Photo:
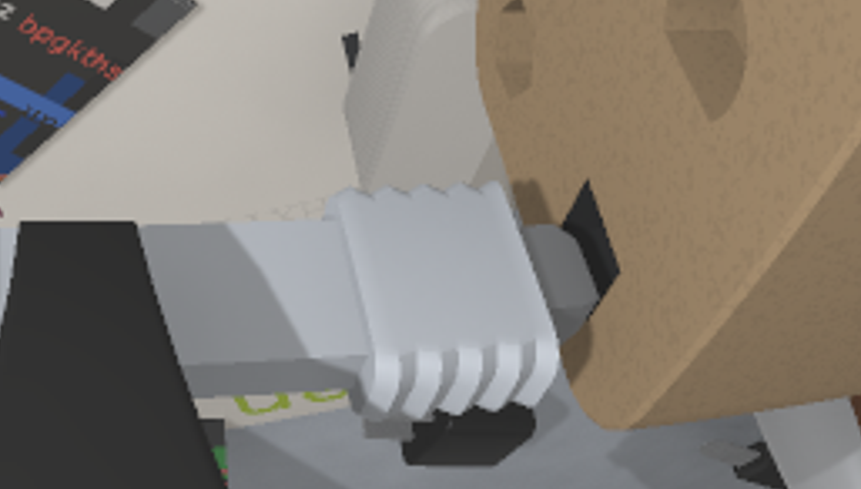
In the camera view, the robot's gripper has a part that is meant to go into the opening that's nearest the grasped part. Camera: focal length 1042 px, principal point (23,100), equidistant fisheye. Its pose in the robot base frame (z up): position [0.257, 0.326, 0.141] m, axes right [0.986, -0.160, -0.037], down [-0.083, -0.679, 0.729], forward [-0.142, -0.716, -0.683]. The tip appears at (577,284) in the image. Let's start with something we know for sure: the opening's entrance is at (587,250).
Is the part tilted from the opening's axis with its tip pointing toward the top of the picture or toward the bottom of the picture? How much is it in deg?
up, 1 deg

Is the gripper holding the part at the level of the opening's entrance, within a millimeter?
yes

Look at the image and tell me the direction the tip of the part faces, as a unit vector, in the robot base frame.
[0.99, -0.14, -0.04]

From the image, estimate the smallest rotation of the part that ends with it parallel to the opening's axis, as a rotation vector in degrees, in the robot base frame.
[0, -2, 2]

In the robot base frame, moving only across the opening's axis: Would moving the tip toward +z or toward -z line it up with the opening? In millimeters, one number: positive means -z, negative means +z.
1.6

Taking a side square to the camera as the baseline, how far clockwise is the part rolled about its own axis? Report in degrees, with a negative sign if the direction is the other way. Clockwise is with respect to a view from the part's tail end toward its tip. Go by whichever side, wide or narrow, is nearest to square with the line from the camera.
-34

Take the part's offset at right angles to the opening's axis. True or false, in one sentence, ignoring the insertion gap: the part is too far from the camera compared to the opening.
True, it is too far from the camera.

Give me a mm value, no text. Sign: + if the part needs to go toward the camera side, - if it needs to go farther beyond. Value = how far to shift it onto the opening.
1.7
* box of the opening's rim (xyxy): [558, 177, 620, 322]

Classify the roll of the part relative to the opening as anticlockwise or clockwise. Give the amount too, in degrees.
anticlockwise, 3 deg

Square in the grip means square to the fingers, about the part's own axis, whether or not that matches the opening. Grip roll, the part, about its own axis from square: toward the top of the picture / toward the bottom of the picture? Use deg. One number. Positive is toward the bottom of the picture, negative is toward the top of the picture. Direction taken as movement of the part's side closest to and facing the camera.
-12
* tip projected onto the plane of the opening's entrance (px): (580,284)

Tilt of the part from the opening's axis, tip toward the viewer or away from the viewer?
away
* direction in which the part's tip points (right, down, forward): [1.00, -0.02, -0.01]
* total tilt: 3 deg
